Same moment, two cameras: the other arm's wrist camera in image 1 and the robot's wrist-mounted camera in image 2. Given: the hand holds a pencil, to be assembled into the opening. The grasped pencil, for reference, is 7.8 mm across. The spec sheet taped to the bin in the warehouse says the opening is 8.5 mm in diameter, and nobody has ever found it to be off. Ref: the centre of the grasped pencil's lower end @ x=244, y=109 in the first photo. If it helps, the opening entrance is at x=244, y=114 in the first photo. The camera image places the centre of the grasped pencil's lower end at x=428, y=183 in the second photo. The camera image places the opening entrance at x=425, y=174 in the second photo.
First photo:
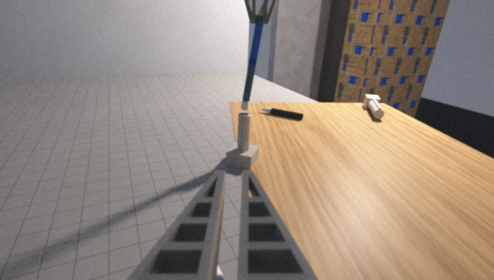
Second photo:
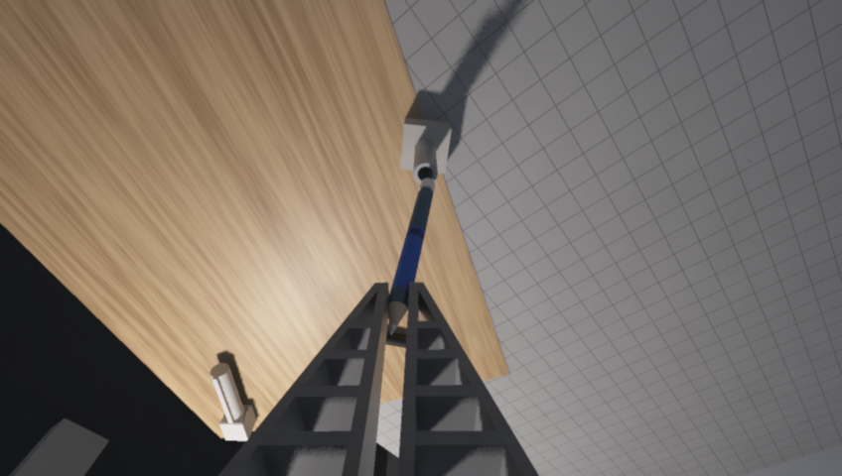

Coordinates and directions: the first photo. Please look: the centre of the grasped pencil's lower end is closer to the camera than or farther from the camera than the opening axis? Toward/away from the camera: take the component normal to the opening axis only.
farther
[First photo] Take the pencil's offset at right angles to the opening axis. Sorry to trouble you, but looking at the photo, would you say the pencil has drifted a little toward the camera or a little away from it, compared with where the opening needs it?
away
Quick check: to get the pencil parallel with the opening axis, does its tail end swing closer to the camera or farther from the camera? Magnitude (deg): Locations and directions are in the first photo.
2° closer
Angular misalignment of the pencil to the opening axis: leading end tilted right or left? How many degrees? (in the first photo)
8° left
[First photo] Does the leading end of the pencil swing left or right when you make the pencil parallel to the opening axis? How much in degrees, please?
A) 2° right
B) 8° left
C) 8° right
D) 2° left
C
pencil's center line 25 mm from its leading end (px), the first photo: x=248, y=86
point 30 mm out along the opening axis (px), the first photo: x=245, y=85
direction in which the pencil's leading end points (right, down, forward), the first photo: [-0.18, 0.92, 0.36]
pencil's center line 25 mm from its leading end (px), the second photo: x=422, y=207
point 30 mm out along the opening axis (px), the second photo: x=425, y=198
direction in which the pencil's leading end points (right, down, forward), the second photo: [0.13, -0.57, 0.81]
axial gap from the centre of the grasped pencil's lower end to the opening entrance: 3.2 mm
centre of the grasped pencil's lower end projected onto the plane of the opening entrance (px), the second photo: x=428, y=181
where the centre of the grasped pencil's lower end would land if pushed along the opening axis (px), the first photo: x=244, y=112
